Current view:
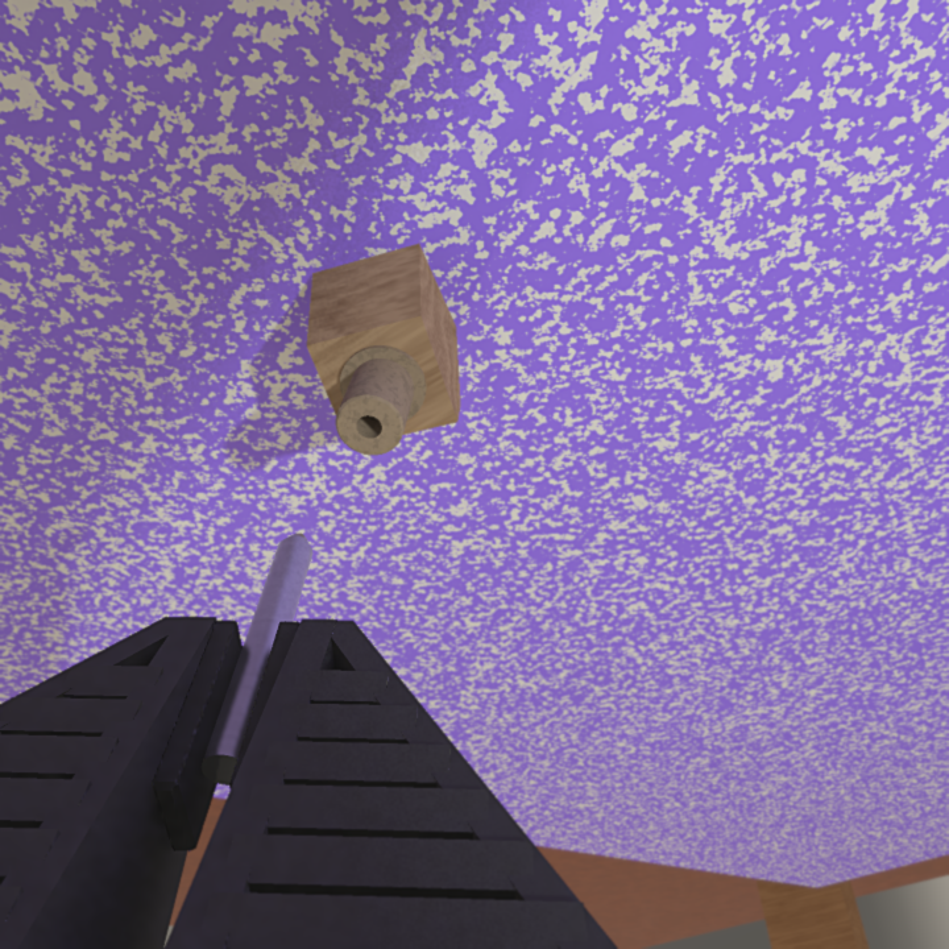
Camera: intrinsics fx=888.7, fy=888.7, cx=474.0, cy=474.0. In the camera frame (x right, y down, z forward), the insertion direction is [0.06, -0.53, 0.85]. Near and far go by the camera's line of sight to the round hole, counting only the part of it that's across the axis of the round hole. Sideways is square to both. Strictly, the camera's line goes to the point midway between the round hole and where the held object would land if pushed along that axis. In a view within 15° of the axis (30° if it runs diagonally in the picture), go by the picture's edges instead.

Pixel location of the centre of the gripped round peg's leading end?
[299, 538]
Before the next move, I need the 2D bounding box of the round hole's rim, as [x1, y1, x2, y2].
[356, 415, 382, 438]
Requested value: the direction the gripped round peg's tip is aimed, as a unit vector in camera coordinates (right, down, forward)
[0.03, -0.55, 0.83]
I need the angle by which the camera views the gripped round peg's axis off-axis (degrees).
39 degrees
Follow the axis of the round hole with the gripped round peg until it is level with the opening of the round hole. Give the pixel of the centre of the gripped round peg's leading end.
[363, 373]
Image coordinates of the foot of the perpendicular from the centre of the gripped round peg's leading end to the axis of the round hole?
[309, 602]
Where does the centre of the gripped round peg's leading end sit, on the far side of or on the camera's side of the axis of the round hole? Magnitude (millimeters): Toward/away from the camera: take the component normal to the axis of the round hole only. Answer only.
Camera's side, 9 mm
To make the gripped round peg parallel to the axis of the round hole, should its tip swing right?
Yes
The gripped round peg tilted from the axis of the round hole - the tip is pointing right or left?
Left
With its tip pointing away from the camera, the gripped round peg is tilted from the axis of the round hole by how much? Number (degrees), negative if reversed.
-1
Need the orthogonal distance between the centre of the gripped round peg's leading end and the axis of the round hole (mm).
10 mm
